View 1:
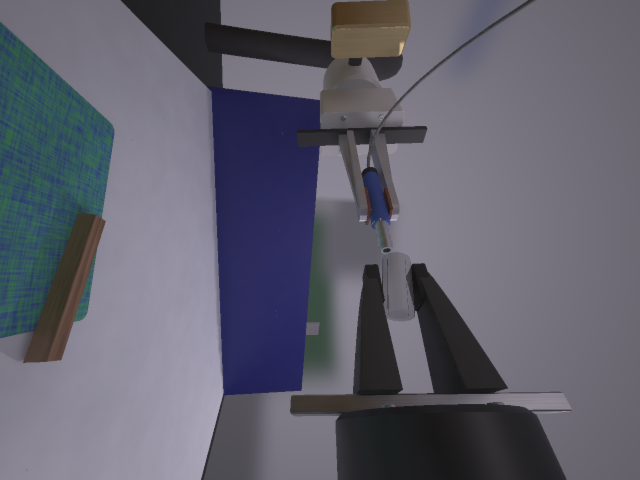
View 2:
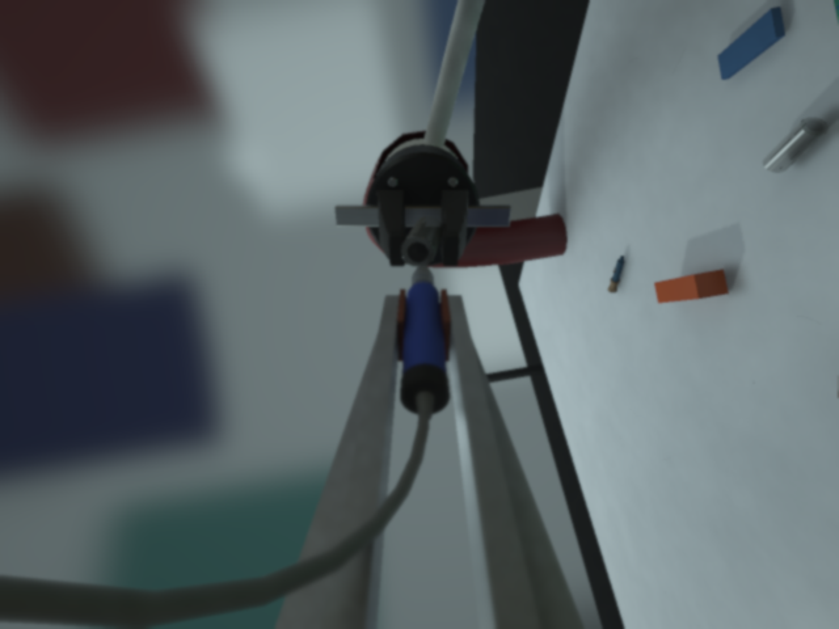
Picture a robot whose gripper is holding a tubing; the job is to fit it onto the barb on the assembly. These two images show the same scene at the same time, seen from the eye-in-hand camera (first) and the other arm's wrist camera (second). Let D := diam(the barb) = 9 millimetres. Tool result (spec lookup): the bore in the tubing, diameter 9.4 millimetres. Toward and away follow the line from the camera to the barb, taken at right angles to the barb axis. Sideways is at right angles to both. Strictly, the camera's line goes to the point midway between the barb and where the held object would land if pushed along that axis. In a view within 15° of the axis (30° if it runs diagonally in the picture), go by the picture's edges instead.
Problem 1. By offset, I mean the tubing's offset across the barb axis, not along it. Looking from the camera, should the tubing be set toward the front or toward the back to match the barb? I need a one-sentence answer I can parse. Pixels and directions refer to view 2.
It should be set toward the back.
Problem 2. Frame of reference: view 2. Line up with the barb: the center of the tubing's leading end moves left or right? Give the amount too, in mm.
Right, 2.1 mm
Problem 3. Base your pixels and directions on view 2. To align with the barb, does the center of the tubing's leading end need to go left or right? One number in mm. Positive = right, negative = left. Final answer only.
2.1
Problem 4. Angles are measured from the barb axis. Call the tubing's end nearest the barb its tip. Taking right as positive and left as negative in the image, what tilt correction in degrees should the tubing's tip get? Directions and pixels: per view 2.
9.8°
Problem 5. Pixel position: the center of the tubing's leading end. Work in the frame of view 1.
(396, 259)
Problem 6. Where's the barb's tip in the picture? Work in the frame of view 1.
(386, 250)
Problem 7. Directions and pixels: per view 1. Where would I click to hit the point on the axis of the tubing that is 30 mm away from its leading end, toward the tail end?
(398, 311)
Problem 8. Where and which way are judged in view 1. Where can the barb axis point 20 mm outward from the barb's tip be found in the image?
(393, 280)
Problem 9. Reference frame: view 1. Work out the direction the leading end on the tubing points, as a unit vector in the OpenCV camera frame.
[0.16, -0.76, 0.62]
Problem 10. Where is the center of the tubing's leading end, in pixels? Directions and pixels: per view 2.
(417, 252)
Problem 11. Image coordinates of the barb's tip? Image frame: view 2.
(422, 273)
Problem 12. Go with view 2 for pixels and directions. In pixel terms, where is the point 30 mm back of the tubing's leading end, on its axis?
(428, 231)
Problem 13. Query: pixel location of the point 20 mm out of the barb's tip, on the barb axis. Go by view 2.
(422, 256)
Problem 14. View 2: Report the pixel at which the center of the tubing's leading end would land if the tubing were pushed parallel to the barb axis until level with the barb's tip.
(417, 261)
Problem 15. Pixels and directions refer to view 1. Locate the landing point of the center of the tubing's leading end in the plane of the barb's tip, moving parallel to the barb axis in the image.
(392, 244)
